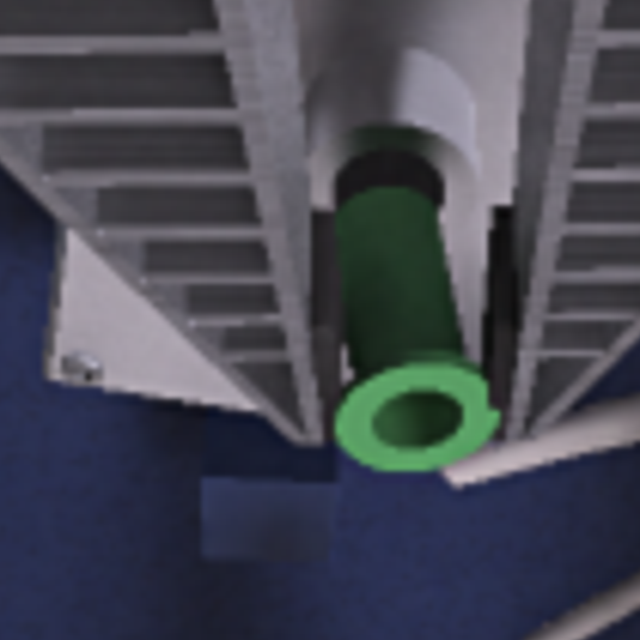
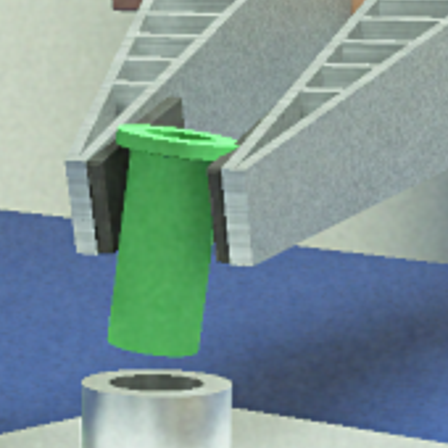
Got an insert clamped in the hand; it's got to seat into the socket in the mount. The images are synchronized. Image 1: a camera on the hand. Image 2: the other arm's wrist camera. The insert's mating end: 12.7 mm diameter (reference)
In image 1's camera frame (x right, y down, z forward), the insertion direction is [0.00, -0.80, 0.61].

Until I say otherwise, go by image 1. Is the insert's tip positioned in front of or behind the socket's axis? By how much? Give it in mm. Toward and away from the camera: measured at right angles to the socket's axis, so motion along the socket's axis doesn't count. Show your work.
Image 1: leading end at (385, 228), socket at (388, 193)
Image 2: leading end at (152, 345), socket at (156, 382)
Let g be the gap along the axis, d the offset away from image 1's camera, and s the offset to the right in image 1
s ≈ -0.4 mm
In image 1 it looks 4.1 mm out along the axis: 0.67 g + 0.75 d = 4.1
In image 2 it looks 5.2 mm out along the axis: 0.98 g - 0.16 d - 0.08 s = 5.2
Solving: g = 5.4 mm, d = 0.7 mm
So: 0.7 mm behind
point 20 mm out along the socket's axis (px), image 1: (388, 317)
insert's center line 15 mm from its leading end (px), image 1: (401, 322)
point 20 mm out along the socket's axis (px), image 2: (159, 239)
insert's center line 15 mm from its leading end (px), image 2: (166, 238)
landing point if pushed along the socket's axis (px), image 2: (152, 383)
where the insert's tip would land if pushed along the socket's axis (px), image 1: (385, 197)
